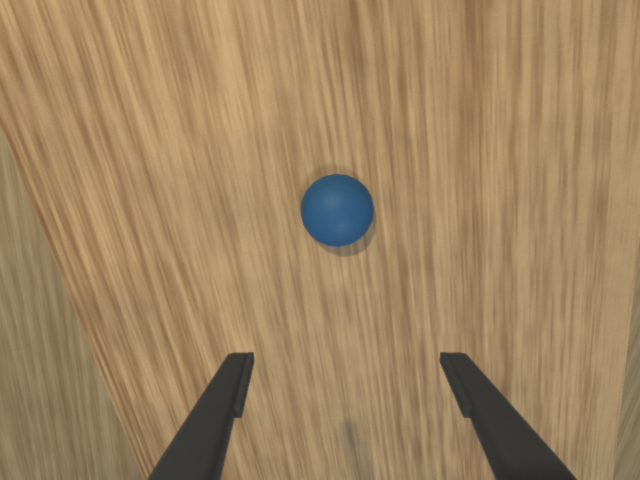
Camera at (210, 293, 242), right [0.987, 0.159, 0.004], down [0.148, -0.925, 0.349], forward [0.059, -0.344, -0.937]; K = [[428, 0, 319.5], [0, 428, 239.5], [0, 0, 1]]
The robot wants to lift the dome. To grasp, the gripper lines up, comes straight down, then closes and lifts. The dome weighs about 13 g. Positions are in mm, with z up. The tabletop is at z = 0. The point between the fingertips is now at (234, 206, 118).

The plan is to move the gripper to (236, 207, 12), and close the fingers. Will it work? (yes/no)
no

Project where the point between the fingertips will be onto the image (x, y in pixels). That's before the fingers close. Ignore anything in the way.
(337, 245)

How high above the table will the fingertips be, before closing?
12 mm

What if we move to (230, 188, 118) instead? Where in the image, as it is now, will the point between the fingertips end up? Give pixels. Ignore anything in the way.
(325, 396)

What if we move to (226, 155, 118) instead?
(301, 463)

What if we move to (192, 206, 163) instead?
(185, 447)
